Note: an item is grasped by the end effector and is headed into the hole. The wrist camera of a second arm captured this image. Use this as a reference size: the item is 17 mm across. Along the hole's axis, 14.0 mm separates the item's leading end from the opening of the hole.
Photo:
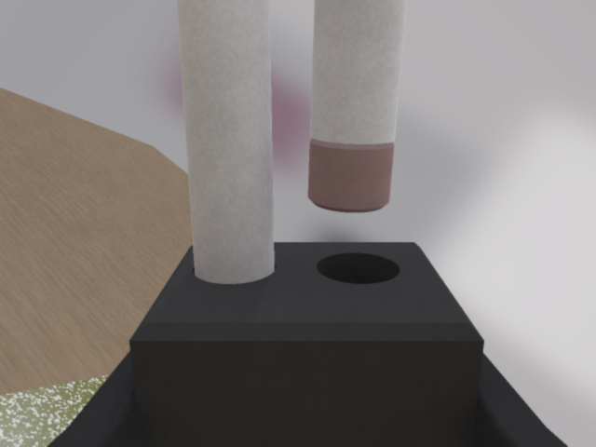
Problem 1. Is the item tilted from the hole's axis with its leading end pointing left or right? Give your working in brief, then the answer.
Leading end at [348, 202]
30 mm back along its center line: [357, 50]
If it were straight, that would be at [352, 50]
The difference has a component of 5.1 px right
At about 5.26 px/mm, that's 5.1 / 5.26 = 1.0 mm
Its tail end leans asin(1.0 / 30) = 2° that way, so its leading end points left
Answer: Left

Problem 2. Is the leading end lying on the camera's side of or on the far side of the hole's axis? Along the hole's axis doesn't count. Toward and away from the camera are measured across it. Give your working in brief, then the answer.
Leading end at [348, 202], hole at [357, 267]
Gap along the axis ≈ 14.0 mm
Pushed straight in, it lands at [346, 264]
Its miss has a component of 1.9 px away from the camera
Scale that way ≈ 1.71 px/mm
Offset = 1.9 / 1.71 = 1.1 mm
Answer: Far side

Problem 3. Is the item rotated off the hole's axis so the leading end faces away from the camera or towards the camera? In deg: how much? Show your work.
If it were straight, the item would be seen about 76° from end-on
It's seen about 74° from end-on
Its tail end leans 76 - 74 = 2° towards the camera, so its leading end points away from the camera
Answer: 2° away
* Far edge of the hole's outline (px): [357, 252]
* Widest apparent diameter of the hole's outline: 83 px
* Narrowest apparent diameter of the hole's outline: 31 px
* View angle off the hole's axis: 68°
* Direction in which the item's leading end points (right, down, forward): [-0.03, 0.95, 0.31]
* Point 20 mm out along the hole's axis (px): [361, 175]
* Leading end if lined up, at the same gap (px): [360, 204]
